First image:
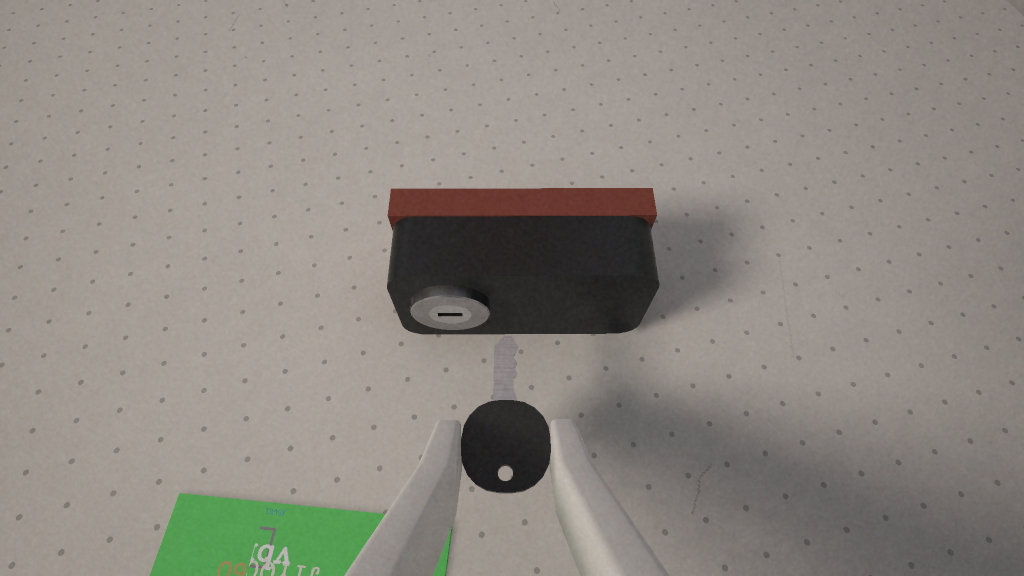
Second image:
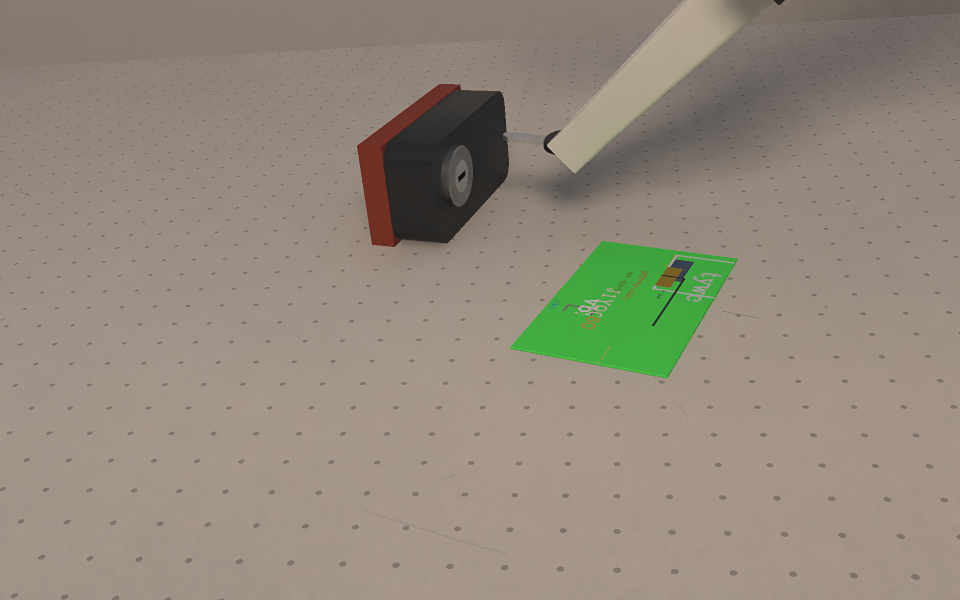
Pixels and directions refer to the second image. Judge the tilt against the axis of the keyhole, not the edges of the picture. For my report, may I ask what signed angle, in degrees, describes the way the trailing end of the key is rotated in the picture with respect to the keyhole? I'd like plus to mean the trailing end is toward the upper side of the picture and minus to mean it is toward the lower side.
-3°

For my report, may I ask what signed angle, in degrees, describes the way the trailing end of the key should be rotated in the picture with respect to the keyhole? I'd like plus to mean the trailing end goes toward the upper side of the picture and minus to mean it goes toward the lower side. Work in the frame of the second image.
+3°

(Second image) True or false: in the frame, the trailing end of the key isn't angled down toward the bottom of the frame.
False

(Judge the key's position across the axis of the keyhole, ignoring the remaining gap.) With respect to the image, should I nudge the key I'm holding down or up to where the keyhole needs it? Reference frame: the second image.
down

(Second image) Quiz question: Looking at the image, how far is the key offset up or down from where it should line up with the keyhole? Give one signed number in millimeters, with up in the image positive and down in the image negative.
+17.3 mm

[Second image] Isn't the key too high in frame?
Yes

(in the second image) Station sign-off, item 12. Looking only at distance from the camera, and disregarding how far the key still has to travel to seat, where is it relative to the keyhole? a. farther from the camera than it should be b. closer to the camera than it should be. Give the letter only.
a
